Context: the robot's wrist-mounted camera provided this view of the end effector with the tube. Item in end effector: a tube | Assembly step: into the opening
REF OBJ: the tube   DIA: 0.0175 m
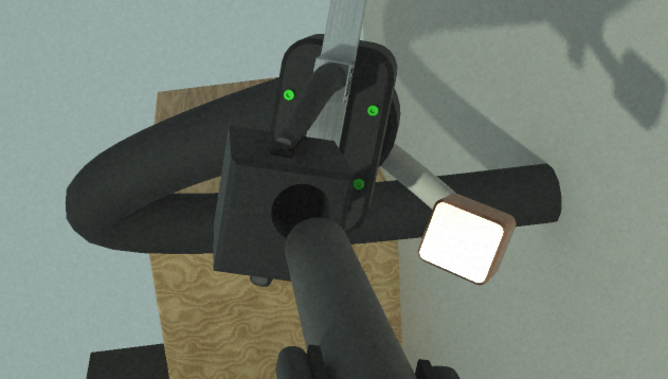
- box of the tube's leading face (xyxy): [284, 217, 349, 279]
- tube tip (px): [317, 248]
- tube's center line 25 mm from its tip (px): [327, 278]
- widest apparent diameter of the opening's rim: 61 px
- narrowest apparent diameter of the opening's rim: 57 px
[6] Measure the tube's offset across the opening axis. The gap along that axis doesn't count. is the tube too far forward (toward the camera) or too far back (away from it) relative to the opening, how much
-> too far back, 4.5 mm
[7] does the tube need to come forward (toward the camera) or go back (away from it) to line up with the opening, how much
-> forward, 4.5 mm
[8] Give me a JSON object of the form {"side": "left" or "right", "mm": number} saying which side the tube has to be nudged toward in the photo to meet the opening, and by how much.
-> {"side": "left", "mm": 1.1}
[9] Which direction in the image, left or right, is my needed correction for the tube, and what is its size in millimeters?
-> Left, 1.1 mm
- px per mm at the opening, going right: 3.4
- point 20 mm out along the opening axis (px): [308, 235]
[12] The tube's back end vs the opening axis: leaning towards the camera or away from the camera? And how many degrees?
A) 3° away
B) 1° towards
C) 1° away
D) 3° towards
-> D
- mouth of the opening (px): [301, 213]
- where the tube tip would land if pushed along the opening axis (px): [309, 225]
